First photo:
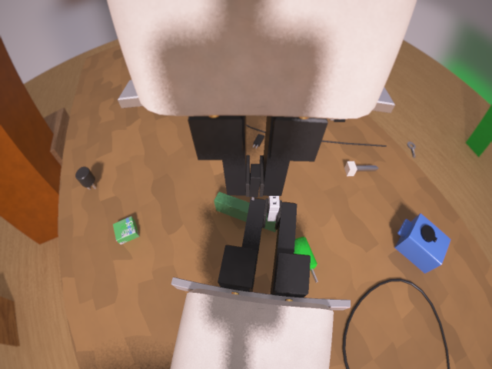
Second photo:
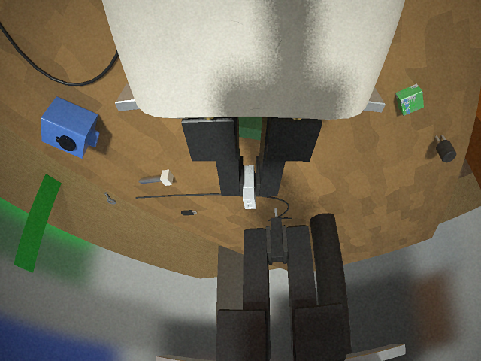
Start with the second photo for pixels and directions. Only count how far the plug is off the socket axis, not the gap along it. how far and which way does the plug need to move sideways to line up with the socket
17 mm left
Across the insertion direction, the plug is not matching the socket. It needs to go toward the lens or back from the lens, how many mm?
Back from the lens, 1 mm.
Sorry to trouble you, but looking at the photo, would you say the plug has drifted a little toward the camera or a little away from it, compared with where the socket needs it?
toward
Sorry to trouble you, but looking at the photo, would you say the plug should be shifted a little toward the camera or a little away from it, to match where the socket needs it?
away
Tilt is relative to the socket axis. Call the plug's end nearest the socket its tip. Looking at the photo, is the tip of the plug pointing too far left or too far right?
It's pointing too far right.
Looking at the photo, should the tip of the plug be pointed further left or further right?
It should be pointed further left.
